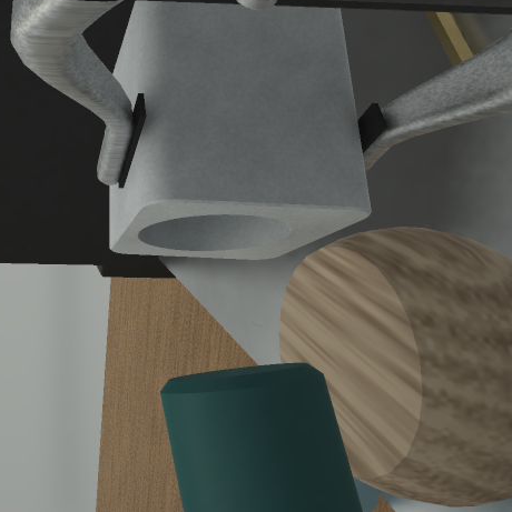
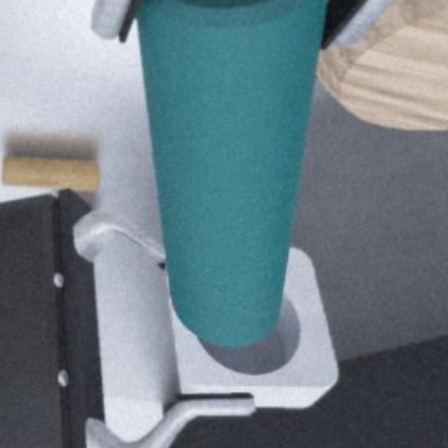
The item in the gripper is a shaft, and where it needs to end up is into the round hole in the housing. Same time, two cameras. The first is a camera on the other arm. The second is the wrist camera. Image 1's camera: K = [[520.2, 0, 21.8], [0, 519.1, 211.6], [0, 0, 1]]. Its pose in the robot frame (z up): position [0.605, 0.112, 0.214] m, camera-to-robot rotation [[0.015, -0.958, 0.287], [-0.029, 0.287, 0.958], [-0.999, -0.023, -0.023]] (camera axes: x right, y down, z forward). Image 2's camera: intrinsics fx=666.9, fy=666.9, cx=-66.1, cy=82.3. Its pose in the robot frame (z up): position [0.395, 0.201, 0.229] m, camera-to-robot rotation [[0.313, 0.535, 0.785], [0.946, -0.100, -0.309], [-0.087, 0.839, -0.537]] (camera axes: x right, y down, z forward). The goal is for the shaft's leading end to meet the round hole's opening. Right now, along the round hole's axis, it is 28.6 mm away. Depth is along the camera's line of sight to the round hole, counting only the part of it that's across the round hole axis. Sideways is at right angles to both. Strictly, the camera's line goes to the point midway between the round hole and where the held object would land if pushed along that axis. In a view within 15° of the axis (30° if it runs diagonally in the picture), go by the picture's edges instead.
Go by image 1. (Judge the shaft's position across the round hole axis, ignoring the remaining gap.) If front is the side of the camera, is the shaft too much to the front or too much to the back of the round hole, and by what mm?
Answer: Too much to the front, 6.5 mm.
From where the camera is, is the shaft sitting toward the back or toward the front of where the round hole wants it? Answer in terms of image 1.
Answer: front
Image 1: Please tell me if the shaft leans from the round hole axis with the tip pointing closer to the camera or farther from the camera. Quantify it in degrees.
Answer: Closer, 4°
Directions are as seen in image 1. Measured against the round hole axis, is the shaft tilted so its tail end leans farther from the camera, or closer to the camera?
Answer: Farther
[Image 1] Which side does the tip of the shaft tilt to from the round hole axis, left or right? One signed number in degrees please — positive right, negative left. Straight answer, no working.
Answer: -10
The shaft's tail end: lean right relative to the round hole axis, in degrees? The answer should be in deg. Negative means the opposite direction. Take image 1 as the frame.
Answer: 10
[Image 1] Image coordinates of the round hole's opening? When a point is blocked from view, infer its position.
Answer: (211, 235)
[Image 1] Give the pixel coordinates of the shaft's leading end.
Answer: (235, 371)
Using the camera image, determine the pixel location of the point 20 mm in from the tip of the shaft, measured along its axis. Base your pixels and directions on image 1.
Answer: (262, 487)
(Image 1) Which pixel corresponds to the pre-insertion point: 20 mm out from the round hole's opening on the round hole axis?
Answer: (216, 328)
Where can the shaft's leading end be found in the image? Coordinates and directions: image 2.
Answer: (223, 298)
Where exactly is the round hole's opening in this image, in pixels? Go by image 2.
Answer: (244, 322)
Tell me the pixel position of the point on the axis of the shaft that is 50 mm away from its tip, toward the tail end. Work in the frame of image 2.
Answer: (224, 208)
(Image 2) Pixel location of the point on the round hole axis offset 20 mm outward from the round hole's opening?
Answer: (248, 307)
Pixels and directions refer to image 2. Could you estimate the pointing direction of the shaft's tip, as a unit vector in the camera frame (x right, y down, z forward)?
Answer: [0.30, 0.65, 0.70]
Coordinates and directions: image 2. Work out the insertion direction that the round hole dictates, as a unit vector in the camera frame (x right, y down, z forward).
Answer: [0.32, 0.51, 0.80]
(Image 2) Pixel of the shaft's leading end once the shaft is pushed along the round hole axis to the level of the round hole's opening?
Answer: (220, 320)
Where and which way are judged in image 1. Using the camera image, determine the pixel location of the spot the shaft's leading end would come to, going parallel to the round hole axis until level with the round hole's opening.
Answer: (225, 226)
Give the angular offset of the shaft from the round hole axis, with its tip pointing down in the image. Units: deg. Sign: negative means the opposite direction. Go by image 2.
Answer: 10
